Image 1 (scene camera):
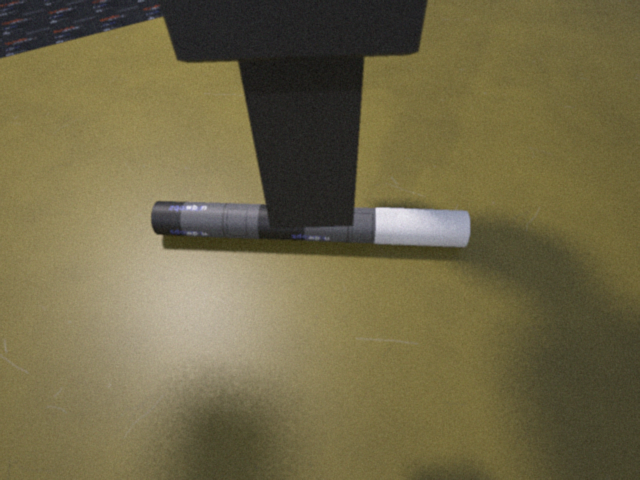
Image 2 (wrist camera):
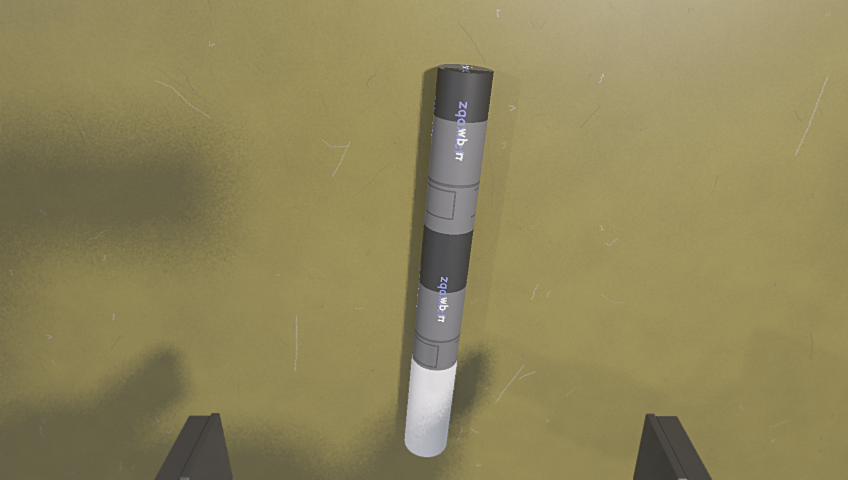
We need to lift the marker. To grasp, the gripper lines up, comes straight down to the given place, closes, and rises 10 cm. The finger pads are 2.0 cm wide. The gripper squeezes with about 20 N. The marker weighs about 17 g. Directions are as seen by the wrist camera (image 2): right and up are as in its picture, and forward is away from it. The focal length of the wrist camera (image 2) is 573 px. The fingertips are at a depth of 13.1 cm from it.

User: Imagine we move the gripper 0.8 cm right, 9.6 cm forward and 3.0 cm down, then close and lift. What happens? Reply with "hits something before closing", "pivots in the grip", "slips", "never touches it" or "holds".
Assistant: holds

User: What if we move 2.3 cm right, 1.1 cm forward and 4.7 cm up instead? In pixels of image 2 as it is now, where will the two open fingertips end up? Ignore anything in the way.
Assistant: (336, 242) and (717, 241)

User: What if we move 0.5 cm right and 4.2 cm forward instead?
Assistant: (291, 395) and (603, 395)
